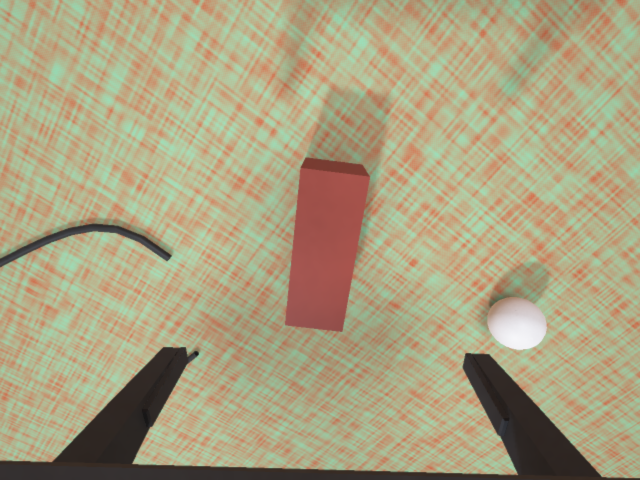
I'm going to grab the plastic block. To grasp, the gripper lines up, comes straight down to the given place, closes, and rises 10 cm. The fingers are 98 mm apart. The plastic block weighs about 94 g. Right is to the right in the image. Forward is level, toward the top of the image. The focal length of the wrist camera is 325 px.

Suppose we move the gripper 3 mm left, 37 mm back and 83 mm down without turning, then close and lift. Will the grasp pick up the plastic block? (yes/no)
no

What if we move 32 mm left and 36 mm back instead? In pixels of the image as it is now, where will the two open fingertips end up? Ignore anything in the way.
(121, 424) and (366, 430)

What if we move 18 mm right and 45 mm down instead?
(261, 290) and (465, 294)

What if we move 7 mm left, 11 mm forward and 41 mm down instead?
(206, 272) and (418, 275)

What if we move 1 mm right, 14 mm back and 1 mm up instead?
(196, 385) and (460, 392)

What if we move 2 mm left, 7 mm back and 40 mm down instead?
(220, 307) and (425, 311)

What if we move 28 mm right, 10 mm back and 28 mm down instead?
(278, 329) and (500, 333)
